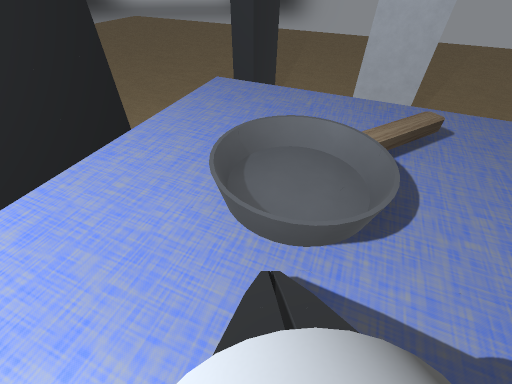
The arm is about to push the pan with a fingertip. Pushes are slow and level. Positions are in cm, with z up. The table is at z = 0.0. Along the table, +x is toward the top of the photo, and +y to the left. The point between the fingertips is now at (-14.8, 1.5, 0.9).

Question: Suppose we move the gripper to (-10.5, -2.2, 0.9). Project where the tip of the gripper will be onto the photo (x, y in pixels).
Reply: (318, 223)

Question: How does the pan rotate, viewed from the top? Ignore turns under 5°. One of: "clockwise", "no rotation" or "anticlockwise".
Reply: anticlockwise

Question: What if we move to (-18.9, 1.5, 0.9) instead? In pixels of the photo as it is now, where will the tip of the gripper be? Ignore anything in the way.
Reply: (273, 359)

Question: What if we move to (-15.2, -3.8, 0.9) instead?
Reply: (361, 285)

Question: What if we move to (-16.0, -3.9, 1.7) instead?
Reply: (372, 292)

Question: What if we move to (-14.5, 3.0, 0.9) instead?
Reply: (244, 274)
